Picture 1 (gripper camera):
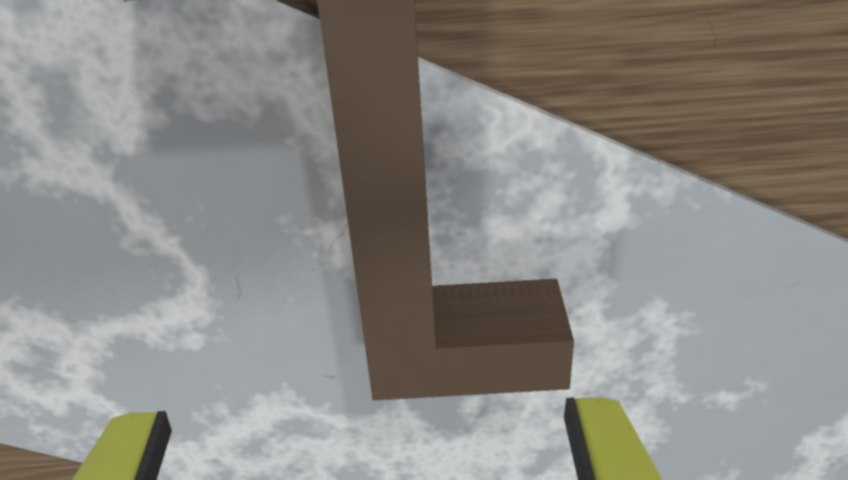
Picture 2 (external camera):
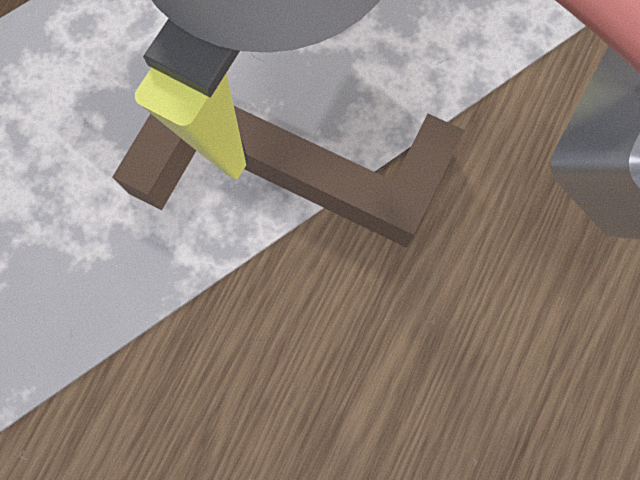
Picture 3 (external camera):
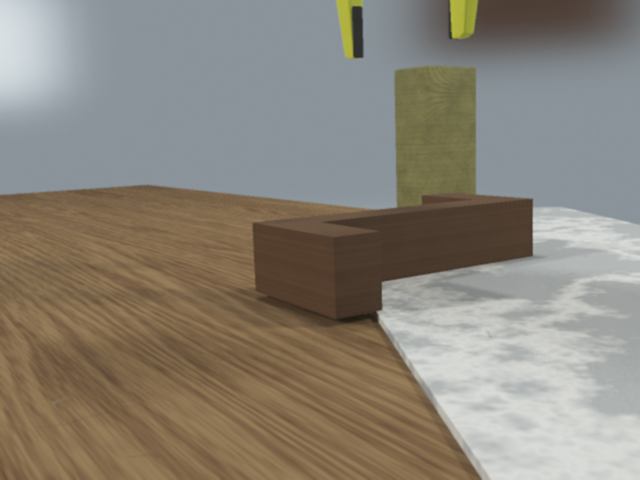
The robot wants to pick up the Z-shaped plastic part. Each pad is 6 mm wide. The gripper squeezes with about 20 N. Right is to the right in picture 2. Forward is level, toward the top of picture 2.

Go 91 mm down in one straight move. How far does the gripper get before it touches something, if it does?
All the way
